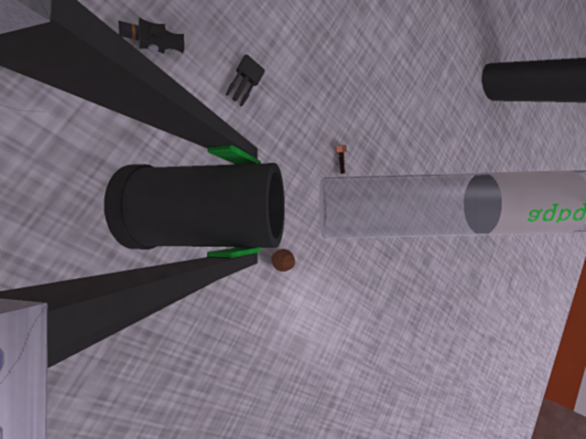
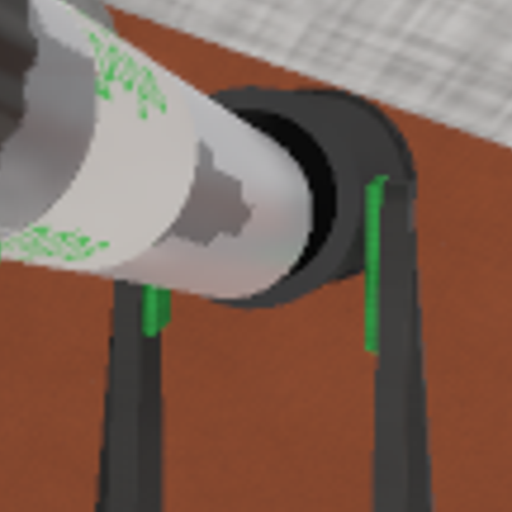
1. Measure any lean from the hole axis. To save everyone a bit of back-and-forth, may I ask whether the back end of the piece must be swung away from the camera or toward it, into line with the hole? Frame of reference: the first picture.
Toward
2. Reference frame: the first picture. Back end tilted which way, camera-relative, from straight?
Away from the camera.
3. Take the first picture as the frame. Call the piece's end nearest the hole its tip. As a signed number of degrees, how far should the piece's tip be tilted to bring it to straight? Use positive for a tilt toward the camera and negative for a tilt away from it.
-8.6°
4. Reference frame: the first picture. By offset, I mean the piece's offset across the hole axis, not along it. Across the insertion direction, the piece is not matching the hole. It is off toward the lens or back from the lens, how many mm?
Toward the lens, 1.5 mm.
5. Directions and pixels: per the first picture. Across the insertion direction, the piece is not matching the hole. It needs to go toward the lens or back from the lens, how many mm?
Back from the lens, 1.5 mm.
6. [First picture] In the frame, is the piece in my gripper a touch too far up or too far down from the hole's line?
down
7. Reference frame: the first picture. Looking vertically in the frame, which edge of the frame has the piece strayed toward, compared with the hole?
The bottom edge
